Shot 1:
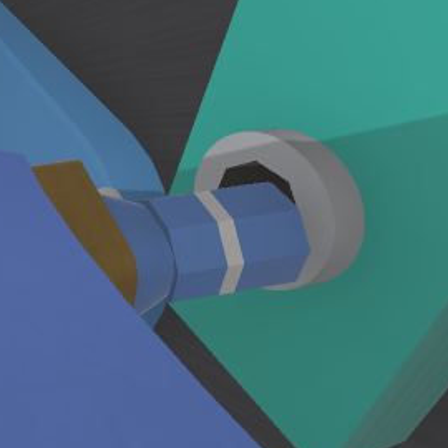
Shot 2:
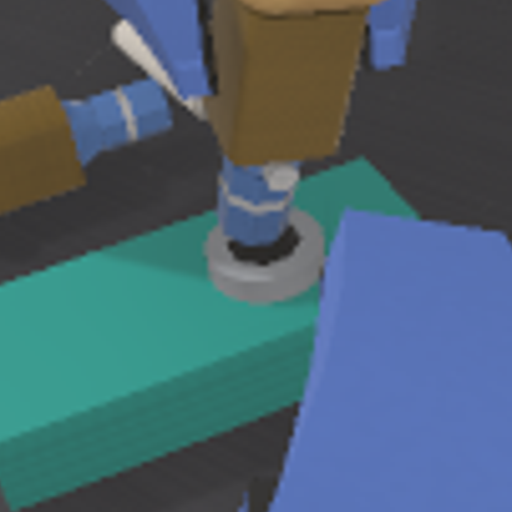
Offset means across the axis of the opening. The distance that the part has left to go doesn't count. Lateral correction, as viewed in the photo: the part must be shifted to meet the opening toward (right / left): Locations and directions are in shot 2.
Right
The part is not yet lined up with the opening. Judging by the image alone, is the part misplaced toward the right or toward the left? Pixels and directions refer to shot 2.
Toward the left
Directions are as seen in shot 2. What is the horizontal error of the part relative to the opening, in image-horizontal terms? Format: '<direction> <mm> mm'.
left 1.5 mm
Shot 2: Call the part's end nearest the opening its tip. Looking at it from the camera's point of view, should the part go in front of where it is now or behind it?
front
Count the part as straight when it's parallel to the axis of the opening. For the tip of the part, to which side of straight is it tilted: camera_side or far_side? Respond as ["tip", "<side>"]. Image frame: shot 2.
["tip", "far_side"]
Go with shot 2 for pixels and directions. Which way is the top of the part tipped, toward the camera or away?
toward
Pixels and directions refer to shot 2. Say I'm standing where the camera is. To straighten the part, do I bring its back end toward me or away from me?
Away
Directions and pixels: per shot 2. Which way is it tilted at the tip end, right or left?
left
